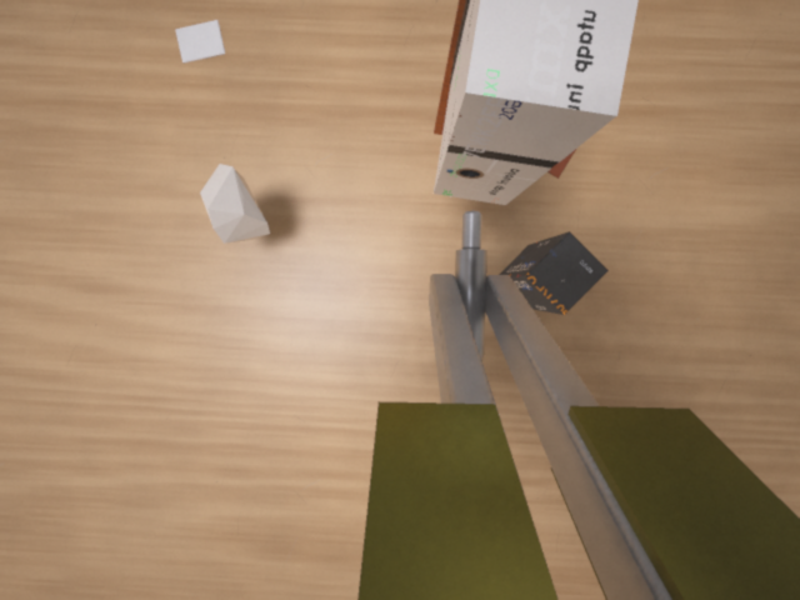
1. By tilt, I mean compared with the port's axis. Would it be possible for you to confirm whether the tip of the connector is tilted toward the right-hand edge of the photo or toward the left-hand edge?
It is tilted toward the left-hand edge.

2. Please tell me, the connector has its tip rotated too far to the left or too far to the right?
Too far to the left.

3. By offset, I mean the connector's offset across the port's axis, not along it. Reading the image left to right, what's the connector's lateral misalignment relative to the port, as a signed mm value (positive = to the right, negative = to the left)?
+2 mm

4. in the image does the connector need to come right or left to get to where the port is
left

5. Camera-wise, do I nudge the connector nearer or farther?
farther

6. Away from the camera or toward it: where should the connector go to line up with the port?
Away from it

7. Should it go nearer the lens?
No
